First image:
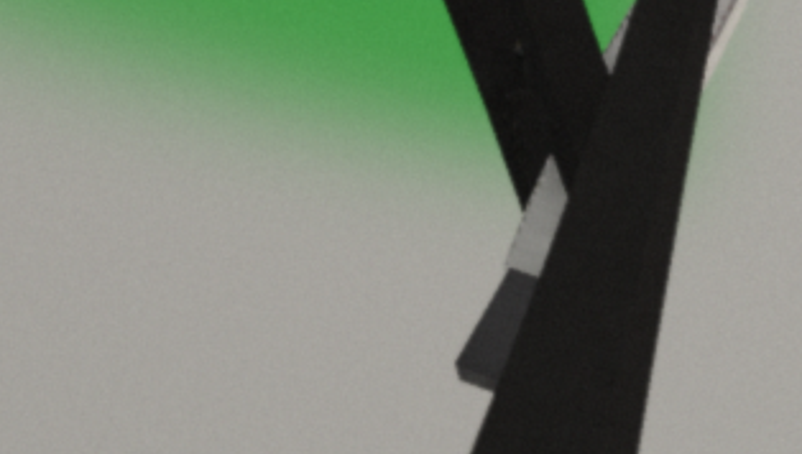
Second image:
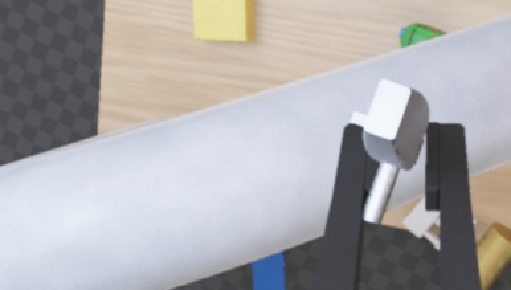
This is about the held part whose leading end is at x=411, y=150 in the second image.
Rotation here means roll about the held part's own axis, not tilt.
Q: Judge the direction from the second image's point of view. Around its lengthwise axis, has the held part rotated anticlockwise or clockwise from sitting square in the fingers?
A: clockwise
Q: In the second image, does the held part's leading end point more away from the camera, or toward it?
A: away
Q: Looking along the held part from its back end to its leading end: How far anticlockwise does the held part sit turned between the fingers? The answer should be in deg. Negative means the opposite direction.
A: -19.4
